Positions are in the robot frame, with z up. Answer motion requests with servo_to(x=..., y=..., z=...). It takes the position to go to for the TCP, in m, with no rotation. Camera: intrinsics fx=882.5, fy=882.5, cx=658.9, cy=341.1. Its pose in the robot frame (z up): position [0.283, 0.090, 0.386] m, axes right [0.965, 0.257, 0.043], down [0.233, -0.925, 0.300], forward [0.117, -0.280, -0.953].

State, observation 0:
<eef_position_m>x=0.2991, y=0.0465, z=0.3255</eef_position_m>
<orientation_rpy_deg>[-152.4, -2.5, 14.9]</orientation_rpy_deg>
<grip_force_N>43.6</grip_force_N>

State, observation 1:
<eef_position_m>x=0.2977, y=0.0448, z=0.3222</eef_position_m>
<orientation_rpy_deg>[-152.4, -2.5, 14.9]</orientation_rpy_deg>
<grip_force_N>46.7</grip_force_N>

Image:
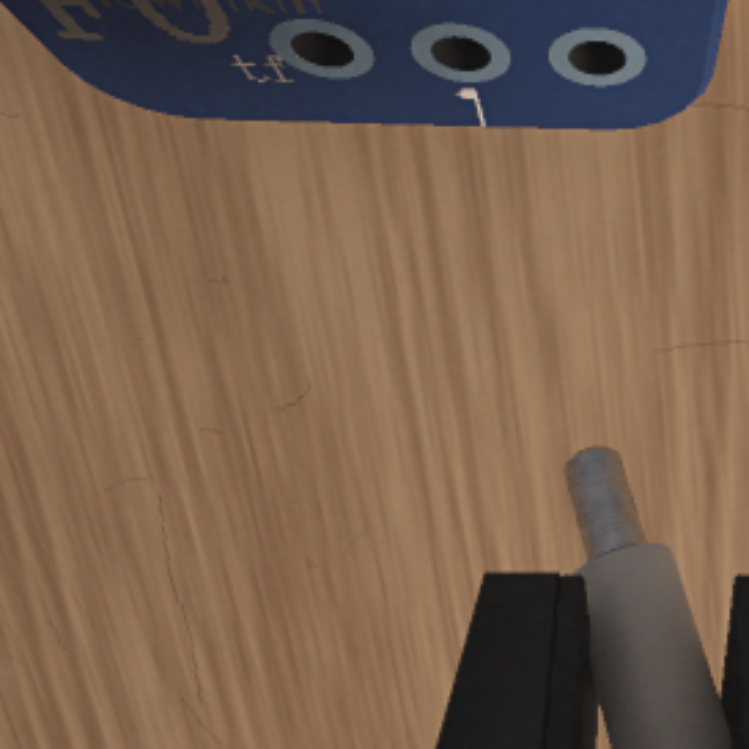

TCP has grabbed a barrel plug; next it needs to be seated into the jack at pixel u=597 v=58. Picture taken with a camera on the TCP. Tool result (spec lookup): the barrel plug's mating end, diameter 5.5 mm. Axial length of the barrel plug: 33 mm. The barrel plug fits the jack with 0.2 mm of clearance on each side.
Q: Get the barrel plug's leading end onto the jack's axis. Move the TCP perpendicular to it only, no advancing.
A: servo_to(x=0.2969, y=0.0484, z=0.3276)
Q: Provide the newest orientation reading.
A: [-152.4, -2.5, 14.9]
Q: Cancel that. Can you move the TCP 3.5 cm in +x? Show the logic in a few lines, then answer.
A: Now at x=0.2977, y=0.0448, z=0.3222
Move by x=0.0350, y=0.0000, z=0.0000
x: 0.2977 + 0.0350 = 0.3327
y: 0.0448 + 0.0000 = 0.0448
z: 0.3222 + 0.0000 = 0.3222
Answer: servo_to(x=0.3327, y=0.0448, z=0.3222)
